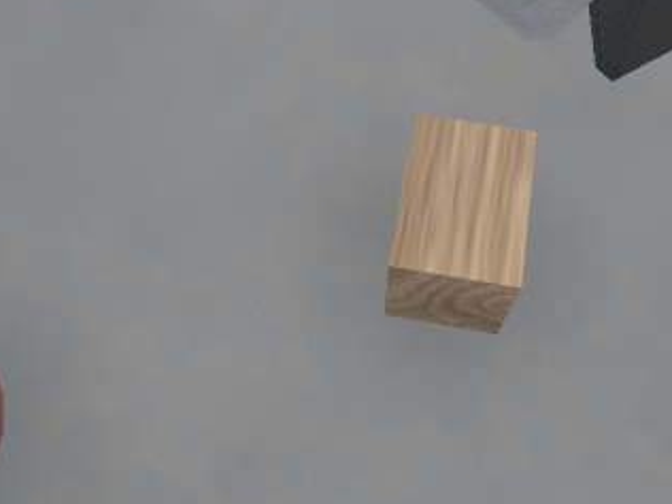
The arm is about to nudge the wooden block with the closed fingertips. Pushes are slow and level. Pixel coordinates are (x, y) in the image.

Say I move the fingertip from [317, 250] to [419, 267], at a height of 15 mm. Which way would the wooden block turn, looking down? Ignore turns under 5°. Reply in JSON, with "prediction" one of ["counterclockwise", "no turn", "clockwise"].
{"prediction": "counterclockwise"}
